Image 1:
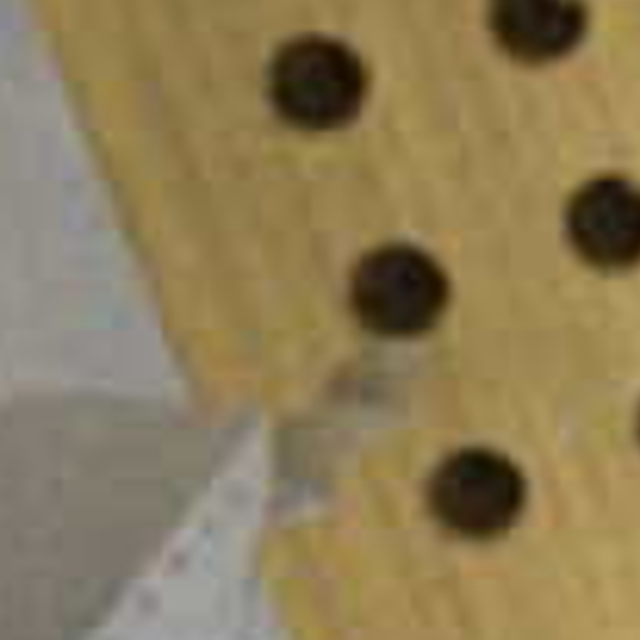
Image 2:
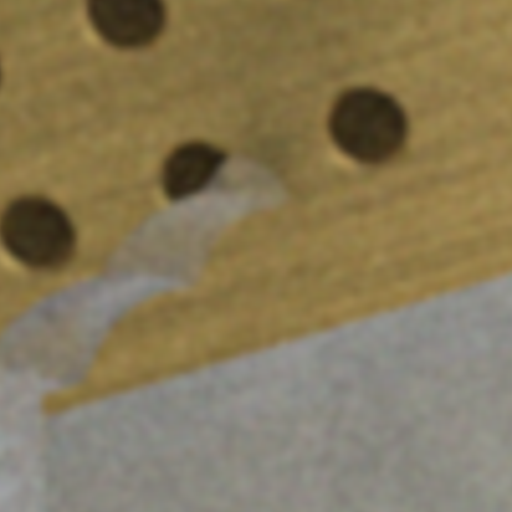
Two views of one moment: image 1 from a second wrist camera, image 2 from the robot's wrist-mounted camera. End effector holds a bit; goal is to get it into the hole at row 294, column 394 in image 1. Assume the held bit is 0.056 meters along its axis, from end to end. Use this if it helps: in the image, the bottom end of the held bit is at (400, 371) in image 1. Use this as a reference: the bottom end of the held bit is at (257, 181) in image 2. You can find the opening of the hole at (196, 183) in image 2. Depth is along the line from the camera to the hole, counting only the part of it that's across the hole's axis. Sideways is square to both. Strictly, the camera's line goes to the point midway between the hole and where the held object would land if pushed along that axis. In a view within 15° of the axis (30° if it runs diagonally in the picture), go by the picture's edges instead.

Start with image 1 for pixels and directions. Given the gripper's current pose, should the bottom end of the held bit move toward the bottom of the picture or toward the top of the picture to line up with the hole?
Up
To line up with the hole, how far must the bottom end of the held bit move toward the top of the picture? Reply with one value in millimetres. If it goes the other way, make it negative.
+5
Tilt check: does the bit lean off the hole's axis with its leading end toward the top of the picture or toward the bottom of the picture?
Down
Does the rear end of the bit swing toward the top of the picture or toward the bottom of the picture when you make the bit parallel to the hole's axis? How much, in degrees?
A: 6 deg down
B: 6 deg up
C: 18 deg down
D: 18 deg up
A
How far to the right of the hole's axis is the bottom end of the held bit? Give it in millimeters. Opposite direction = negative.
0
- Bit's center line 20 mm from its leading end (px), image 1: (285, 484)
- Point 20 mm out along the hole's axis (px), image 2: (62, 312)
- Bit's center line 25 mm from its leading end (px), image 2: (52, 347)
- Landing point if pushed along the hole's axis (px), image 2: (259, 179)
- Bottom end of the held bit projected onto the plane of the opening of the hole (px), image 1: (402, 369)
